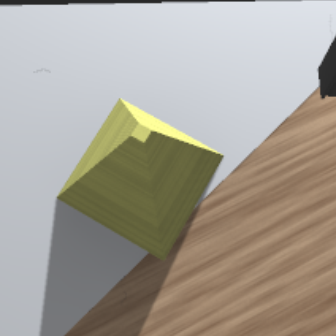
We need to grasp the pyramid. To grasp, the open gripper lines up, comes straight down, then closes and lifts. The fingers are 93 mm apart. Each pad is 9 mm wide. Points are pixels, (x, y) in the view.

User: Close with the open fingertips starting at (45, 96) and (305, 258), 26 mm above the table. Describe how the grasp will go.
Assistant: It's held firmly, and lifts cleanly.
